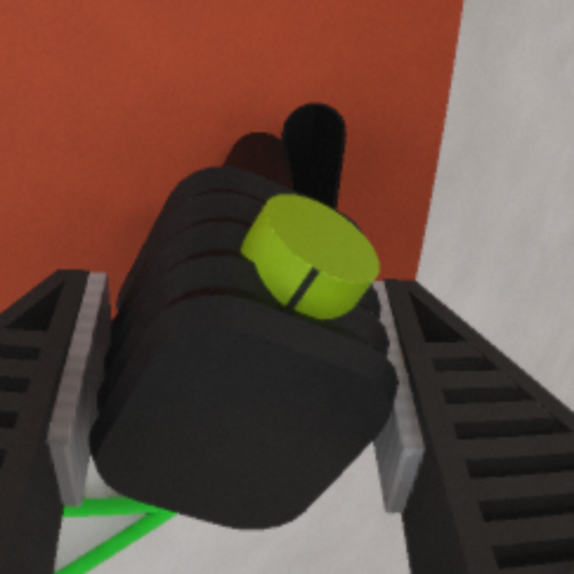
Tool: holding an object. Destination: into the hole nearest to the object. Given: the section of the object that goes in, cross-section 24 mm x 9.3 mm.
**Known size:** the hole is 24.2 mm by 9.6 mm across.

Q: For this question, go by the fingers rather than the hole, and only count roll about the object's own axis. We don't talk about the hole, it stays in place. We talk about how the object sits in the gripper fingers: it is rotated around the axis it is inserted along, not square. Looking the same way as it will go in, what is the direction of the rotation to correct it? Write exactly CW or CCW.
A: CCW
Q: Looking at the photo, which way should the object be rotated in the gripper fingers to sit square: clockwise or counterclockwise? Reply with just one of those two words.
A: counterclockwise
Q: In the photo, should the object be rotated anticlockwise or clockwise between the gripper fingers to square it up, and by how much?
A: It should be rotated 25° anticlockwise between the fingers.
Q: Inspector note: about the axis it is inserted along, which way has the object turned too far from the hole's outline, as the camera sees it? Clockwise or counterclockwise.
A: clockwise
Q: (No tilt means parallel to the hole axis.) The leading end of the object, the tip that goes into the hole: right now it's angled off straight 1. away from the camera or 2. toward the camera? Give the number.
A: 2
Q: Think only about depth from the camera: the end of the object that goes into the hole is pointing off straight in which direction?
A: Toward the camera
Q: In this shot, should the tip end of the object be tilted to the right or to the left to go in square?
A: It should be tilted to the left.
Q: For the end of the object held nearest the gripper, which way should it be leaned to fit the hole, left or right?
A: right
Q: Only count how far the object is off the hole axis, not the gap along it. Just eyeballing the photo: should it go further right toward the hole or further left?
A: It should go further right.
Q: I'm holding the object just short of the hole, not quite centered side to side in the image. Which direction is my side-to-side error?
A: Leftward.
